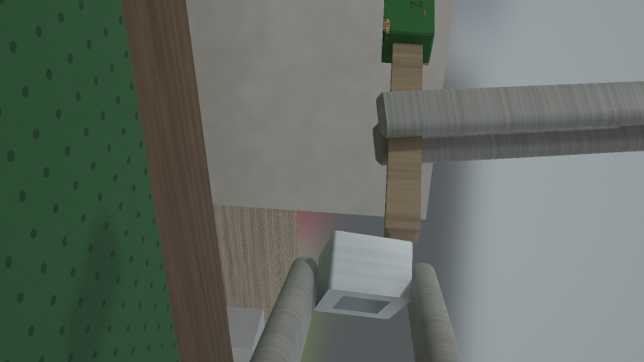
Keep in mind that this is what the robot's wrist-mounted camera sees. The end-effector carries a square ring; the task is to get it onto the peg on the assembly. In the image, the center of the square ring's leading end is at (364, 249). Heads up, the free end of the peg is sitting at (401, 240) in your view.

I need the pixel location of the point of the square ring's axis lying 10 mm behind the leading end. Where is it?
(361, 289)

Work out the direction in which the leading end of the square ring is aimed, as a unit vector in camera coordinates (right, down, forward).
[0.04, -0.88, 0.47]

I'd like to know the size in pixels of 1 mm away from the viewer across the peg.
1.5

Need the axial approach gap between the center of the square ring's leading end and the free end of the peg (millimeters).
5.1 mm

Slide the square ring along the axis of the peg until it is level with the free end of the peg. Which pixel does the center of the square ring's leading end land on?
(365, 229)

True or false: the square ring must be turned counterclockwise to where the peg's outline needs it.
True

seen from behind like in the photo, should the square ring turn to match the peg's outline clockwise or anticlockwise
anticlockwise

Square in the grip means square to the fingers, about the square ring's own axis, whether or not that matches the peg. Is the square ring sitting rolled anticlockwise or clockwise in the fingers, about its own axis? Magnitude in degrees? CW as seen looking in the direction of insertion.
Clockwise, 13.6 degrees

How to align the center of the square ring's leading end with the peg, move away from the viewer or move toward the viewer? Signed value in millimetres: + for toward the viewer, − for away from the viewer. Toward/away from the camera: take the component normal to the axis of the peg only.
-5.8

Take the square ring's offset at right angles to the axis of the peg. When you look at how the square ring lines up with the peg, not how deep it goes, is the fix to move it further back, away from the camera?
Yes
